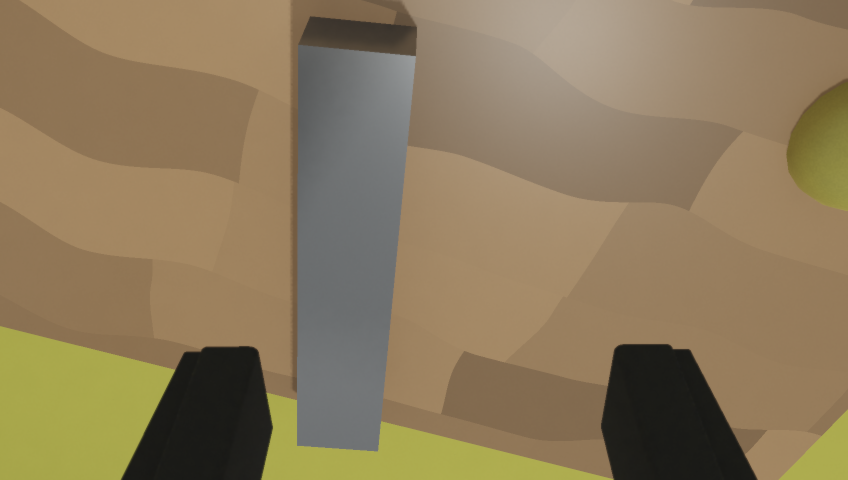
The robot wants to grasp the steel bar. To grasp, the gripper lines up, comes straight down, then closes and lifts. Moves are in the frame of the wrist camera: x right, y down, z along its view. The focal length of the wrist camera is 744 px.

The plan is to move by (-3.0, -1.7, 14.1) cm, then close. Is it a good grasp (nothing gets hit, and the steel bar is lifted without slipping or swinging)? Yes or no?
Yes

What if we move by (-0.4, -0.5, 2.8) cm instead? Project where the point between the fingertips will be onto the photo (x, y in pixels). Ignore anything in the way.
(415, 334)

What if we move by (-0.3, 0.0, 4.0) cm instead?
(417, 351)

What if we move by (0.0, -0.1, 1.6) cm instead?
(434, 365)

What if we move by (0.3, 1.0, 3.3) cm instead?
(445, 406)

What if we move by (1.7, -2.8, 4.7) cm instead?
(508, 224)
